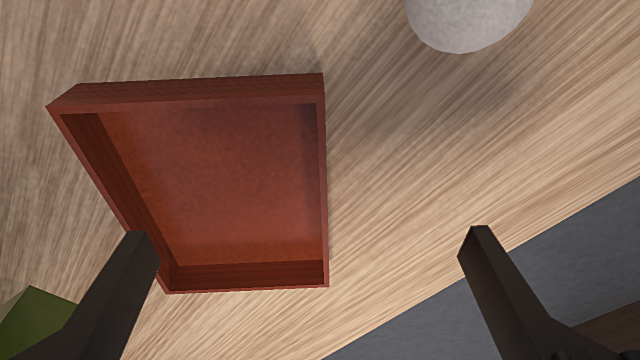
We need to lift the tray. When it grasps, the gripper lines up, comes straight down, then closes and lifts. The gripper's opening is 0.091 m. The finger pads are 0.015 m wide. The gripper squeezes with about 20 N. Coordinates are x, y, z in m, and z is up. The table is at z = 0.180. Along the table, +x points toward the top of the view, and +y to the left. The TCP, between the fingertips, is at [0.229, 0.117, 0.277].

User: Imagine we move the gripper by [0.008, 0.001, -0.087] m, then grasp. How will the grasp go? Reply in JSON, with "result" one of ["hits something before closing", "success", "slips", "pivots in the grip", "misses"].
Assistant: {"result": "hits something before closing"}

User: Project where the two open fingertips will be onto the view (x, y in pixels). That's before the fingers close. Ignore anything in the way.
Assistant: [214, 93] and [399, 93]

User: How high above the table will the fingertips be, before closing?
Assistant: 0.011 m

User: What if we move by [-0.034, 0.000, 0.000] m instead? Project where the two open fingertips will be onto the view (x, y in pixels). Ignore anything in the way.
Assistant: [186, 307] and [436, 301]
